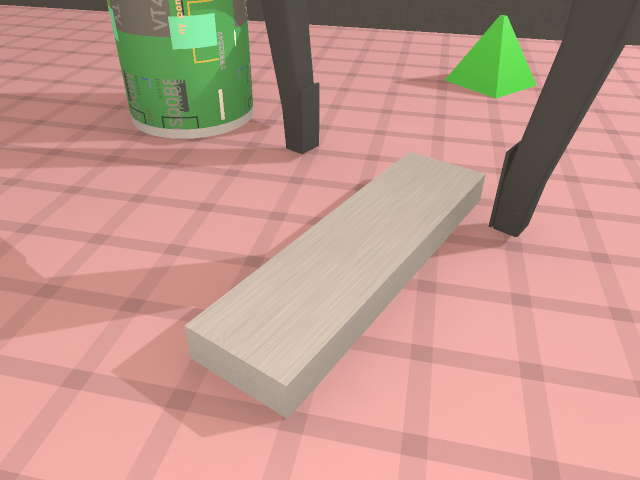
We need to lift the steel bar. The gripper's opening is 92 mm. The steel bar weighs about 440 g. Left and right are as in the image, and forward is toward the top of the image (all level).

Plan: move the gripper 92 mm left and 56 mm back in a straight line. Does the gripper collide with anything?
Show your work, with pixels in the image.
Path of the gripper's tip: (393, 181) to (140, 260)
Height above the table: 4 mm to 4 mm
After 28 mm, a finger hits the steel bar at (434, 228).
Answer: Yes
